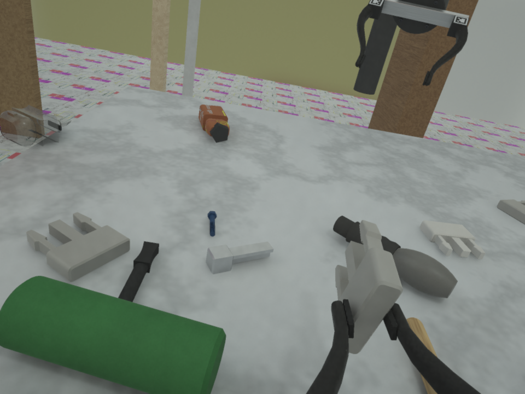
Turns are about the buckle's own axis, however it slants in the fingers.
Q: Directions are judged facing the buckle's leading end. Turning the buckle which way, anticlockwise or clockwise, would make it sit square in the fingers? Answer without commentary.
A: clockwise
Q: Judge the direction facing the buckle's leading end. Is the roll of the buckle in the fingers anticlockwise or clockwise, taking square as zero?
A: anticlockwise
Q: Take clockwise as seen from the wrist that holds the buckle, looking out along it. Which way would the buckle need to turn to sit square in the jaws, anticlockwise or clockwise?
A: anticlockwise
